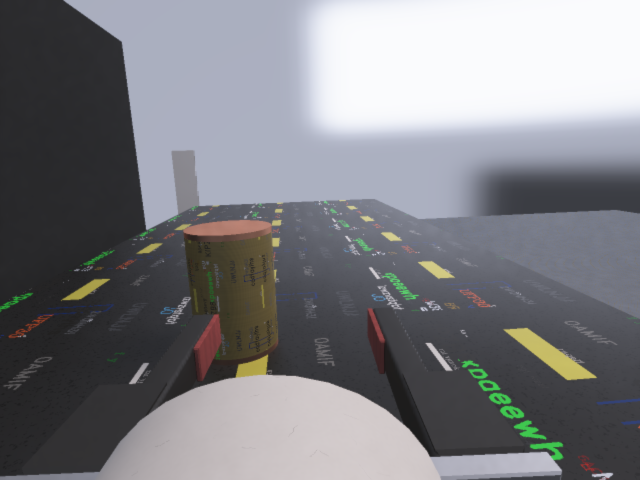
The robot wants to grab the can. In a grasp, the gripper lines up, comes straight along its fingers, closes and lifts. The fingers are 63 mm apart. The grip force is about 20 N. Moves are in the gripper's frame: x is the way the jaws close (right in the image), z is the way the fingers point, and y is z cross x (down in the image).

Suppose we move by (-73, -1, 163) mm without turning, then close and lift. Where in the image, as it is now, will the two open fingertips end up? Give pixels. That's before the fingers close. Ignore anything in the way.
(178, 245) and (253, 243)

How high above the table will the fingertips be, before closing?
97 mm

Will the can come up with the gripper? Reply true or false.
false
